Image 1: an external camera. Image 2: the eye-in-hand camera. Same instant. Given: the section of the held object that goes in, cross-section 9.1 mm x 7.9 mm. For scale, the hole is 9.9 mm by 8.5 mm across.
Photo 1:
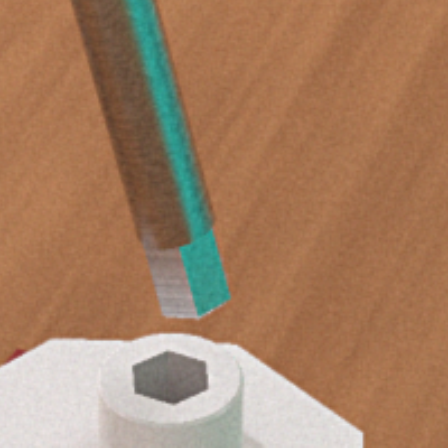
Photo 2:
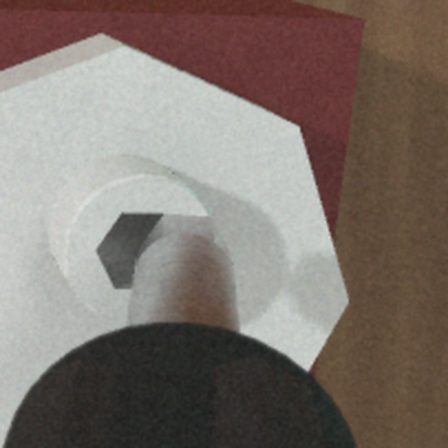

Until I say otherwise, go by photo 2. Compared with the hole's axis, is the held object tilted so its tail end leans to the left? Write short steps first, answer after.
Tip at [185, 252]
30 mm back along its center line: [181, 353]
If it were straight, that would be at [283, 356]
The difference has a component of 98.7 px to the left
At about 12.87 px/mm, that's 98.7 / 12.87 = 7.7 mm
Its tail end leans asin(7.7 / 30) = 15° that way, so its tip points to the right
Answer: yes

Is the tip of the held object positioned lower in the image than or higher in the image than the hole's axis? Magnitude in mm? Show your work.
Tip at [185, 252], hole at [141, 251]
Gap along the axis ≈ 9.8 mm
Pushed straight in, it lands at [161, 227]
Its miss has a component of 24.1 px toward the top of the picture
Scale that way ≈ 9.05 px/mm
Offset = 24.1 / 9.05 = 2.7 mm
Answer: higher, 2.7 mm
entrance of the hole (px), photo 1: [170, 377]
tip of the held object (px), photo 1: [196, 300]
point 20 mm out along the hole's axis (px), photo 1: [170, 236]
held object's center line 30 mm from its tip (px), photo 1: [134, 74]
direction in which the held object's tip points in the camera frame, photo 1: [0.20, 0.89, 0.41]
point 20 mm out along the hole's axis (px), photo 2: [189, 309]
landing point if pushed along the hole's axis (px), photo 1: [196, 368]

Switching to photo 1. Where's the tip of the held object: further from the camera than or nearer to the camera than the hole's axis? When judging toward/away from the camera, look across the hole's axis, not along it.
further

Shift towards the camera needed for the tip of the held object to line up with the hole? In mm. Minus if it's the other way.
1.6
